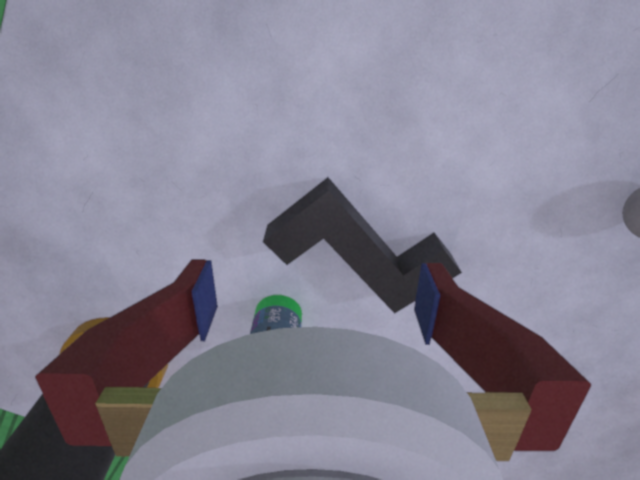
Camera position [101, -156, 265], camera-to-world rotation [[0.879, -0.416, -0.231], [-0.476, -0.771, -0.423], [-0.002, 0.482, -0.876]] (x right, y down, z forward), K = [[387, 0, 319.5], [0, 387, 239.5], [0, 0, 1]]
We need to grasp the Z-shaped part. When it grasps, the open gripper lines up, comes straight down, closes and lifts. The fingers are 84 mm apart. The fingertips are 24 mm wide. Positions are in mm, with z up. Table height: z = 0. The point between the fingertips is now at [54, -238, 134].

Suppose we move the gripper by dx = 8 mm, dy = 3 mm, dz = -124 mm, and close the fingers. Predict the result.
A finger catches its edge, and pushes it aside.

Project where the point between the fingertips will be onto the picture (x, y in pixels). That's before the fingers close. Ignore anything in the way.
[325, 173]

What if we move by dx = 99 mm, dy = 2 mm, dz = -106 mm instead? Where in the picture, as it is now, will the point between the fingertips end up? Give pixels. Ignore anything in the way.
[463, 113]

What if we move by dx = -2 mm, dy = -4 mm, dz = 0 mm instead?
[316, 293]
